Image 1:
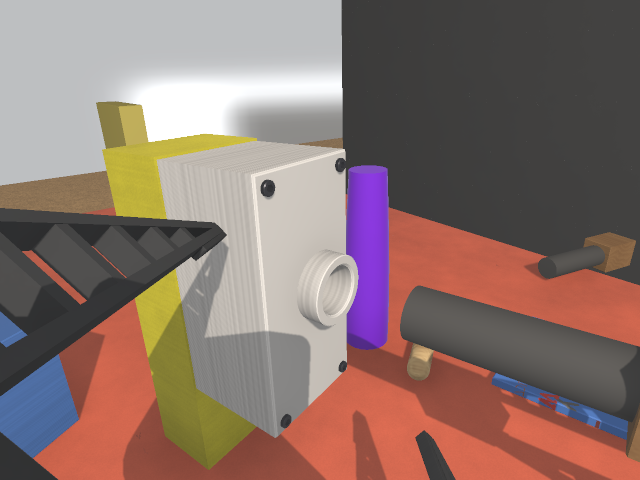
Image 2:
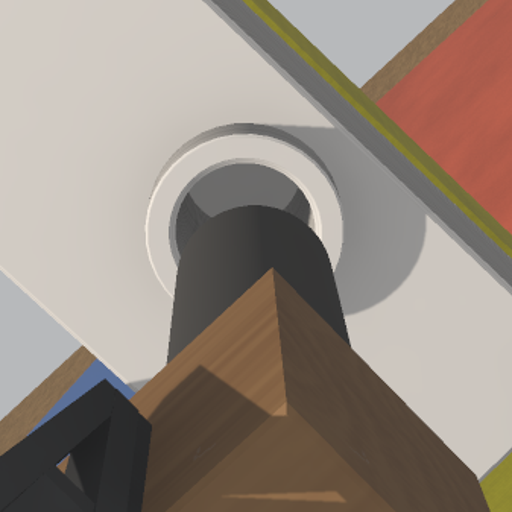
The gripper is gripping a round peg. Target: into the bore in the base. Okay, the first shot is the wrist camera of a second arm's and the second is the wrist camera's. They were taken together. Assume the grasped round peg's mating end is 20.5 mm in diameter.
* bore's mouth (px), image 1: (339, 290)
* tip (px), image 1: (412, 312)
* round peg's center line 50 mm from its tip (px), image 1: (568, 362)
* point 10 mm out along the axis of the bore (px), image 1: (360, 297)
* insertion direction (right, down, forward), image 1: [-0.80, -0.20, 0.56]
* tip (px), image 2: (254, 281)
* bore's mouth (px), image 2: (245, 233)
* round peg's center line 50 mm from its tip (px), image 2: (262, 407)
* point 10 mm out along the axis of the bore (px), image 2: (246, 249)
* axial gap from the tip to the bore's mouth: 31.7 mm
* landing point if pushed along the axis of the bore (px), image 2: (251, 226)
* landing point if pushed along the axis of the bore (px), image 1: (341, 289)
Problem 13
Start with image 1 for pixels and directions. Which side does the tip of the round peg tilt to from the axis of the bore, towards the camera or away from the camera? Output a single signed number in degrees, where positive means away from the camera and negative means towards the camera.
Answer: 0
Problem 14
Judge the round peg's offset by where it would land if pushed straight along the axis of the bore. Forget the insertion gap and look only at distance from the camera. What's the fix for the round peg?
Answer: Move it toward the camera.
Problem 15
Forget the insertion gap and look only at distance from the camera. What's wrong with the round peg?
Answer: Too far from the camera.
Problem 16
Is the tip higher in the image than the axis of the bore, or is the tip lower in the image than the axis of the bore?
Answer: higher
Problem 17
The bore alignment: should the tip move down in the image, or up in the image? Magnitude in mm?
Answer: down, 0.7 mm
